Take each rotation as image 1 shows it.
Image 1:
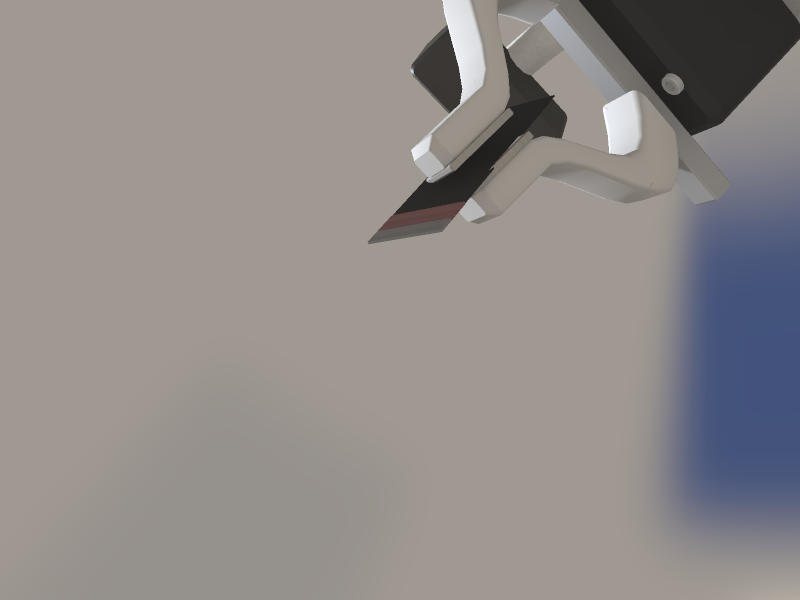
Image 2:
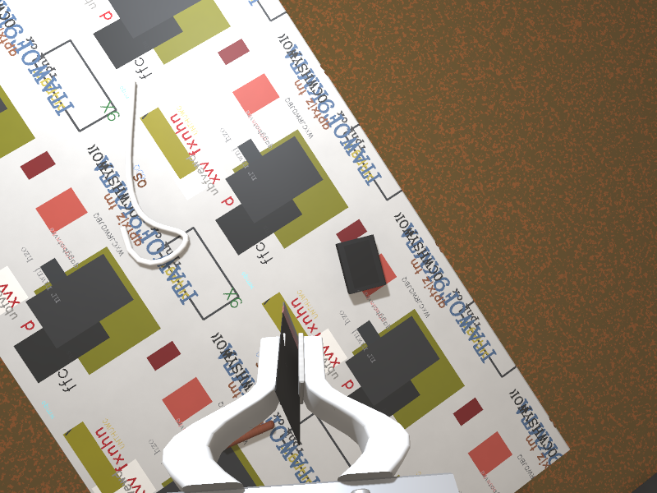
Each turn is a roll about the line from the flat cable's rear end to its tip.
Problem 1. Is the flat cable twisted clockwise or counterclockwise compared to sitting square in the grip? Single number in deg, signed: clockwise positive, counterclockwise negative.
20
